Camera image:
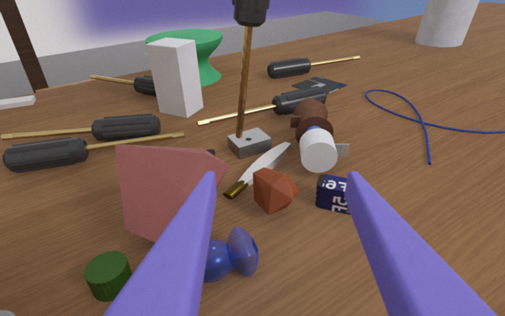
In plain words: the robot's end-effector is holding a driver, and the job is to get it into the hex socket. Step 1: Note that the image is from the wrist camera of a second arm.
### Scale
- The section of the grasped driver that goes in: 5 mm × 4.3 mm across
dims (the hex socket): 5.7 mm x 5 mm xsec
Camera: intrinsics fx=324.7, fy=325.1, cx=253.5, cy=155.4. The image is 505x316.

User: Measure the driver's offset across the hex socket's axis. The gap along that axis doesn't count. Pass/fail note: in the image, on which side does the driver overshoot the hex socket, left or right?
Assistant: Left

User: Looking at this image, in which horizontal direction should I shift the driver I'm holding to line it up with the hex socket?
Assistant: To the right.

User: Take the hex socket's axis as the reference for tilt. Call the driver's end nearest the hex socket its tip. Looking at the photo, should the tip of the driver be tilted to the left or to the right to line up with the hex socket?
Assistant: To the right.

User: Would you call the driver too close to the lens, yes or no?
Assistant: Yes

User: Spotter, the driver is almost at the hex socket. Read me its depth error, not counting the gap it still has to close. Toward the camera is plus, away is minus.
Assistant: +19.6 mm
